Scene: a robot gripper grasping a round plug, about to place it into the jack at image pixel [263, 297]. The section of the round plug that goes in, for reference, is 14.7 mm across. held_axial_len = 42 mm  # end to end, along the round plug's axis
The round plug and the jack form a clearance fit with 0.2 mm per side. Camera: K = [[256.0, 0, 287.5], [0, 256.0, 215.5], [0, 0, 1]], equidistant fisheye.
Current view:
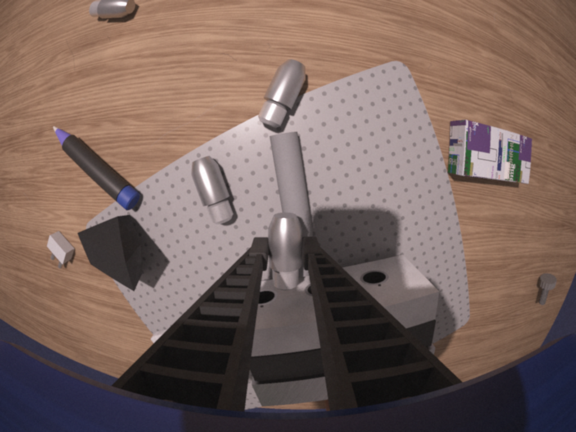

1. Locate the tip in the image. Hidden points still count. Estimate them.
(285, 285)
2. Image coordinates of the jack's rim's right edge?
(274, 294)
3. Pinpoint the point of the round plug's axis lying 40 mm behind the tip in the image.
(285, 219)
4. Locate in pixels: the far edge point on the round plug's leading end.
(284, 281)
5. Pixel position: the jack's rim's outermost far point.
(262, 291)
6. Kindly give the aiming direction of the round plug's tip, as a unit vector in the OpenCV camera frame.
[0.00, 0.96, 0.28]
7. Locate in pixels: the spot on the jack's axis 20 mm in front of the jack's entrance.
(256, 269)
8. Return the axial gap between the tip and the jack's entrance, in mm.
10.6 mm
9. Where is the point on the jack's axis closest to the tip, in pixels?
(259, 282)
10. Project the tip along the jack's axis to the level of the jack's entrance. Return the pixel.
(288, 300)
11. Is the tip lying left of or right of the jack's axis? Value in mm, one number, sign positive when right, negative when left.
14.7
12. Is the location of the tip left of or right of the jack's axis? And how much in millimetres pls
Right, 14.7 mm
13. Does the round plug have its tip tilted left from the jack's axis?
Yes
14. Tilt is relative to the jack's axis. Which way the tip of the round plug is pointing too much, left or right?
It points too much to the left.
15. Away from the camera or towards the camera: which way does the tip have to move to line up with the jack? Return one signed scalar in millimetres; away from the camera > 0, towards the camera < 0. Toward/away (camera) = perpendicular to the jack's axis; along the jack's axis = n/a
10.6
